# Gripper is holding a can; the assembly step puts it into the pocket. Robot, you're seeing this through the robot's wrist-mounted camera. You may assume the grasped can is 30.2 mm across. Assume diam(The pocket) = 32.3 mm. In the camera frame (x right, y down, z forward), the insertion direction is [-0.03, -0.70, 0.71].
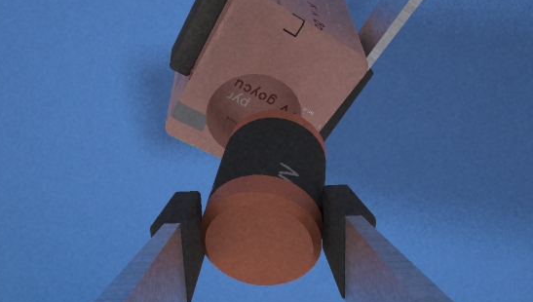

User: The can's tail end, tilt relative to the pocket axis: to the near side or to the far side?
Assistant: Near side
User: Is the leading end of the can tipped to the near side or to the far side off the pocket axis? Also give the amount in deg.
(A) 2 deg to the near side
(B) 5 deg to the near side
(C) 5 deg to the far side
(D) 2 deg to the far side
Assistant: C
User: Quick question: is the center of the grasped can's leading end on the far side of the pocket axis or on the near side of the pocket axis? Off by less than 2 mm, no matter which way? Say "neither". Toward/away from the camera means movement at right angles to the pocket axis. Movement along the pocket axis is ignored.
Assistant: neither
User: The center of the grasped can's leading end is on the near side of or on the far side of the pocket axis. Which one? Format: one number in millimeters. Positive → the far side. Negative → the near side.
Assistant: -1.1
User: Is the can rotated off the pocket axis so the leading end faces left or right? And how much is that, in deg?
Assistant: Right, 8 deg
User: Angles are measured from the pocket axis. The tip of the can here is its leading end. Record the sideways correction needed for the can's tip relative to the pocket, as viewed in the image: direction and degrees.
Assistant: Left, 8°
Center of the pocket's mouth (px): (253, 118)
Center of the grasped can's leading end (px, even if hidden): (276, 152)
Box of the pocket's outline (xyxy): [206, 74, 301, 156]
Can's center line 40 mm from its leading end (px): (260, 237)
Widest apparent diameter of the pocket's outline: 95 px
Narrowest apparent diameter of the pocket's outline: 82 px
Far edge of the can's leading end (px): (277, 187)
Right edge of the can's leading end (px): (319, 152)
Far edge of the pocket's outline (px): (256, 156)
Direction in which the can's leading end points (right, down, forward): [0.12, -0.64, 0.76]
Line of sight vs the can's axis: 32 deg
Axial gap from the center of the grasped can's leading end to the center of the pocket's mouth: 21.5 mm
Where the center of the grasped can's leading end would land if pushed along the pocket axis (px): (273, 114)
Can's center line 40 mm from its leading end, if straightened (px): (284, 247)
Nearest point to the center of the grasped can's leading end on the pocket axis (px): (255, 156)
